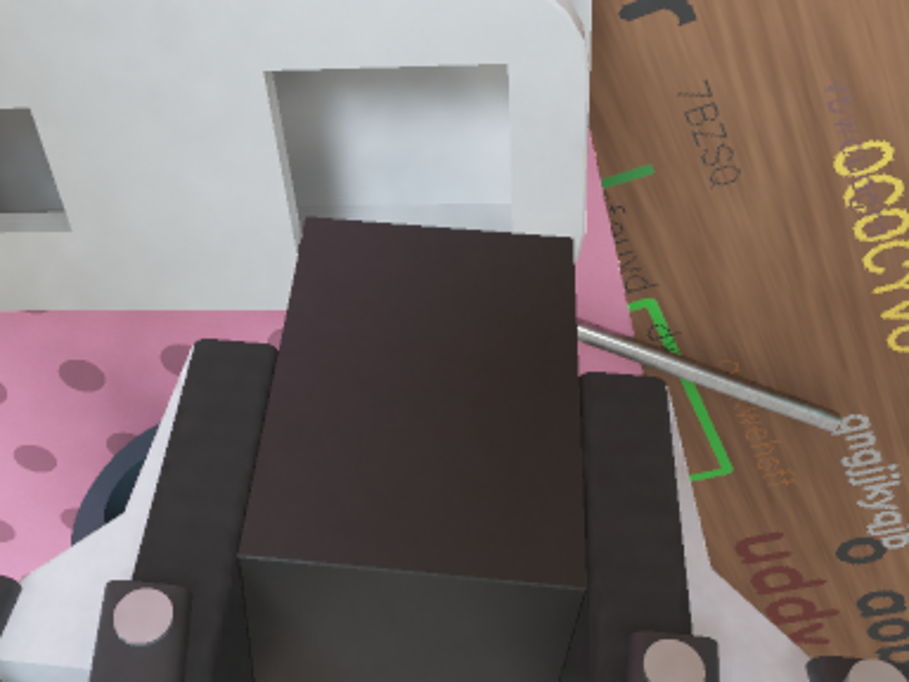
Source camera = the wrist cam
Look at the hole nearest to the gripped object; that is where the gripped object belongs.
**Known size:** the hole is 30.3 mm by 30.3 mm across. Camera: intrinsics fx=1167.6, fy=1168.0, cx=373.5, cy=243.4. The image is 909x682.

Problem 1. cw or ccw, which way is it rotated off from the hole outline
cw
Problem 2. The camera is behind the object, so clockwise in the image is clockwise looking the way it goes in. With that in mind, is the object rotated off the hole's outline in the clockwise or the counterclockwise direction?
It's rotated off in the clockwise direction.
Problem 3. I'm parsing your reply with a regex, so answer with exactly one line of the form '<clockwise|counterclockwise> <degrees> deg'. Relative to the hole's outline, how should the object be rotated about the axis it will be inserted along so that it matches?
counterclockwise 7 deg
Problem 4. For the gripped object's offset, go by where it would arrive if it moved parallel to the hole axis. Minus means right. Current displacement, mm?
-7 mm
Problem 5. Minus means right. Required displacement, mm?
7 mm
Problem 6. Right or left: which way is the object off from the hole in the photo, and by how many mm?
Right, 7 mm
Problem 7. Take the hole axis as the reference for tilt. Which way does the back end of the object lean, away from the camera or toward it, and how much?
Away from the camera, 3 degrees.
